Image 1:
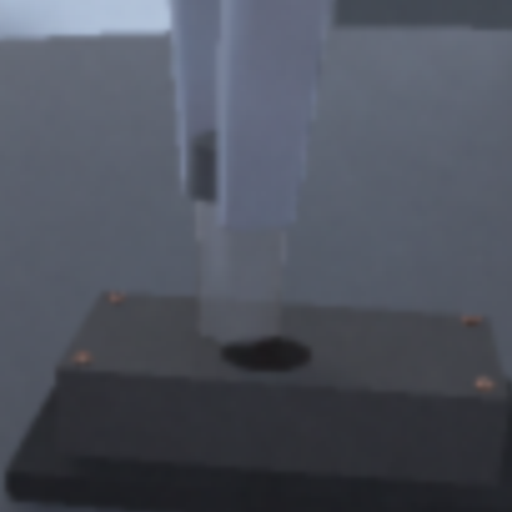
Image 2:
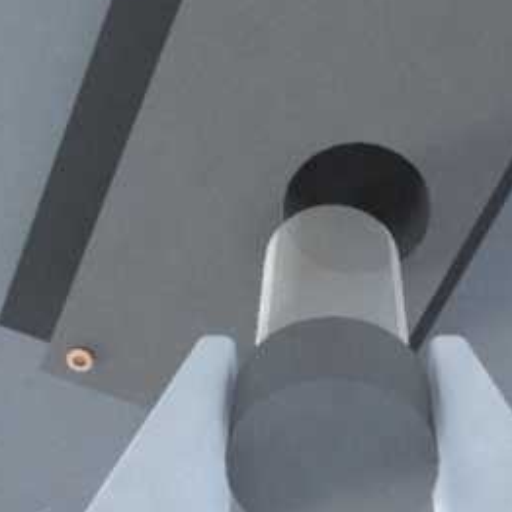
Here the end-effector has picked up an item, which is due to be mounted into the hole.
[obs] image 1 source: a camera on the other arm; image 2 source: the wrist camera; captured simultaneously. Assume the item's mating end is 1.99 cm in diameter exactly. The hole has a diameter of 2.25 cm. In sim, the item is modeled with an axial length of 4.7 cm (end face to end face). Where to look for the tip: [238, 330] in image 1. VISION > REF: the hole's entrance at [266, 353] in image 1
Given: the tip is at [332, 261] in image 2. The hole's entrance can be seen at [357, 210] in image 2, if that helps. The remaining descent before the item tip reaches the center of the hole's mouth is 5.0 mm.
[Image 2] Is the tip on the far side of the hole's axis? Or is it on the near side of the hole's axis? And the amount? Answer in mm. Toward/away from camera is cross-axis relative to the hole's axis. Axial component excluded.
5.9 mm to the far side
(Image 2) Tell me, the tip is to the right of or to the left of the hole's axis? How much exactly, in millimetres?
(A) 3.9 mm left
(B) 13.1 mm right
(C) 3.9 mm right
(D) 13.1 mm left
A
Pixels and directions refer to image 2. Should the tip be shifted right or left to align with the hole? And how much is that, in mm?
3.9 mm right
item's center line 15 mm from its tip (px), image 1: [240, 272]
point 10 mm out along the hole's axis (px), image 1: [267, 314]
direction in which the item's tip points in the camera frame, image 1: [-0.02, 0.91, 0.41]
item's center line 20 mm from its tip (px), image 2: [332, 334]
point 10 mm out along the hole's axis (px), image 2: [358, 241]
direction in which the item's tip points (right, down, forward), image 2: [0.00, -0.48, 0.88]
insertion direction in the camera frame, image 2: [0.00, -0.48, 0.88]
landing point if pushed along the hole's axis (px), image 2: [332, 245]
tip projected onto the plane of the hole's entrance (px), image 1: [237, 349]
